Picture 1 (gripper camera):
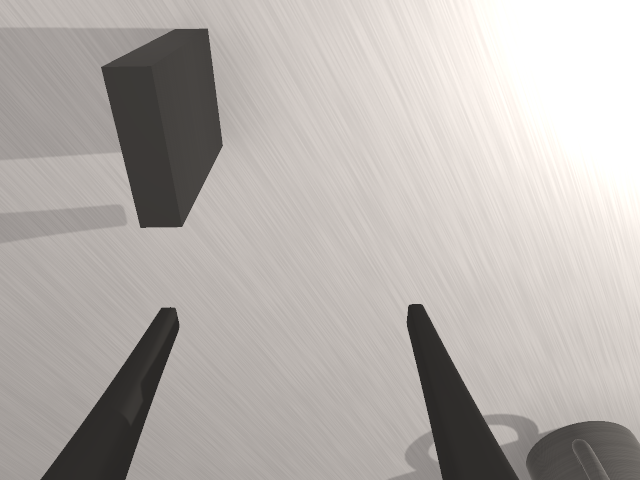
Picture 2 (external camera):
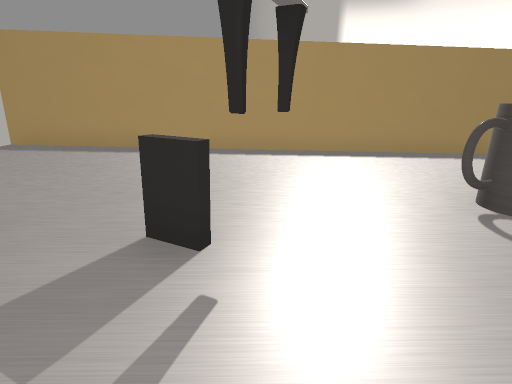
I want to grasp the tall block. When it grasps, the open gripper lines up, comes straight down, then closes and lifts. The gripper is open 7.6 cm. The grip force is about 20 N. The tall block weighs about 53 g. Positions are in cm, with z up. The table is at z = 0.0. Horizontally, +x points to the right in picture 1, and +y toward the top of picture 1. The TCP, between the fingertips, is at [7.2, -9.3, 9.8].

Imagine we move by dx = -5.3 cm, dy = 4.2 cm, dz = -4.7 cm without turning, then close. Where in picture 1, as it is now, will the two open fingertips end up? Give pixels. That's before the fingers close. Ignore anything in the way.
[48, 146] and [254, 143]

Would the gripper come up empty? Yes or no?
No

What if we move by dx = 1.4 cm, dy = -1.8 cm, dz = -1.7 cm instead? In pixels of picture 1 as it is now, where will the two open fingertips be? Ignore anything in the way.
[232, 323] and [432, 320]

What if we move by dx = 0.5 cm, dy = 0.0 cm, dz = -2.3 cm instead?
[206, 277] and [410, 274]

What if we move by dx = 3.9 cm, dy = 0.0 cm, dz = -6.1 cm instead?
[301, 226] and [472, 223]

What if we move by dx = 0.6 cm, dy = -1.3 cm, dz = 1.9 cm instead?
[188, 388] and [433, 385]
